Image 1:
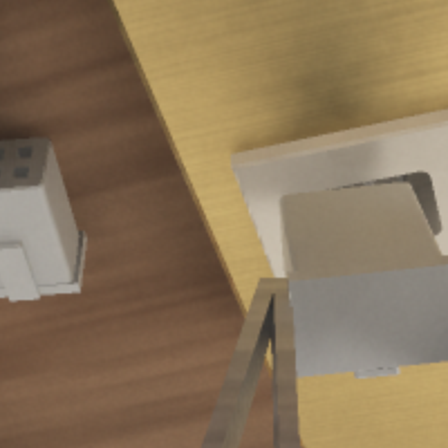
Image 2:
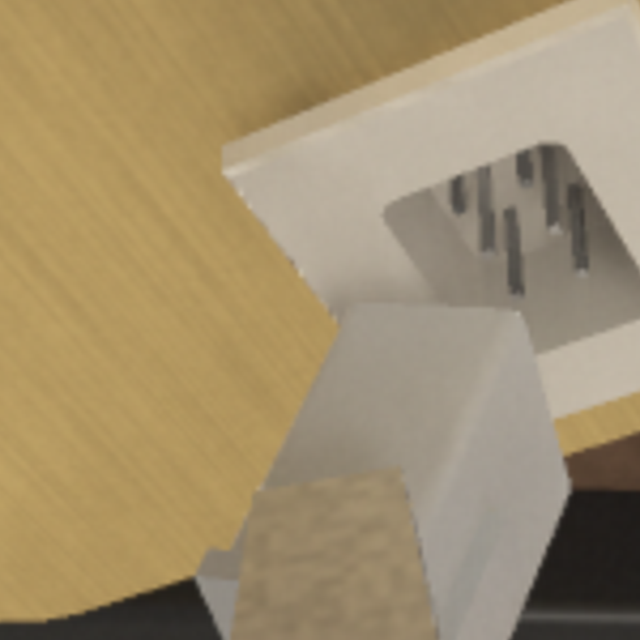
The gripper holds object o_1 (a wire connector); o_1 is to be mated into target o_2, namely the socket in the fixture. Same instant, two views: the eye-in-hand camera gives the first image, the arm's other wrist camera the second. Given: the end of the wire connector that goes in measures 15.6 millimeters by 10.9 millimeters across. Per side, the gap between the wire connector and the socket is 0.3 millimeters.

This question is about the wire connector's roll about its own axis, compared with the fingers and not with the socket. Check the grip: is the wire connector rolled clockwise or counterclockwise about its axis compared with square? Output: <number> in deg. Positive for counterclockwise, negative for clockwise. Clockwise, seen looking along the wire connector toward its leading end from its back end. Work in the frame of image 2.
5
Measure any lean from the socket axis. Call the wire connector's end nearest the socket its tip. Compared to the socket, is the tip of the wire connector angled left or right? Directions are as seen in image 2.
Right.
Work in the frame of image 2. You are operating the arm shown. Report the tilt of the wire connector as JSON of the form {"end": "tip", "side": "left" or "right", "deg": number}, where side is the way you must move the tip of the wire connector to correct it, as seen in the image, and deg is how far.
{"end": "tip", "side": "left", "deg": 21}
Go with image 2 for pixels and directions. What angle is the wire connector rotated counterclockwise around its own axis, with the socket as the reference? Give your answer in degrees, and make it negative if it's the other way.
-11
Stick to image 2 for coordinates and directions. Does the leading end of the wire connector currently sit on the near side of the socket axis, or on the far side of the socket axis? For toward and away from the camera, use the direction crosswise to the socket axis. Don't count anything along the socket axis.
Far side
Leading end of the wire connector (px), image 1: (346, 229)
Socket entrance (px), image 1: (371, 215)
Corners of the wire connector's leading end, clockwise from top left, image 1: (277, 194), (411, 179), (413, 263), (284, 277)
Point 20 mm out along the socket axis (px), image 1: (381, 339)
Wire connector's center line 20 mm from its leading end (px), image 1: (372, 311)
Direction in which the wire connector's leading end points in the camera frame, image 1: [-0.05, -0.49, 0.87]
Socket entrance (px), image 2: (522, 260)
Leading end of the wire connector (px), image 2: (463, 397)
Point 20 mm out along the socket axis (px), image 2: (541, 526)
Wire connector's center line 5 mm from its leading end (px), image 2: (435, 459)
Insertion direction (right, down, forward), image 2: [0.05, -0.82, 0.56]
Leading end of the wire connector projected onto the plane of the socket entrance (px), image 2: (458, 313)
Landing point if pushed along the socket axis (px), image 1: (344, 189)
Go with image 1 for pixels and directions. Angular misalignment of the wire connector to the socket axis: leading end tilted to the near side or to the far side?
Far side
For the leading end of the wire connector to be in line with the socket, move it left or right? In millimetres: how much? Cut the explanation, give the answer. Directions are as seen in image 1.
Right, 3.1 mm
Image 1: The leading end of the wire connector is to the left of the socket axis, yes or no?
Yes
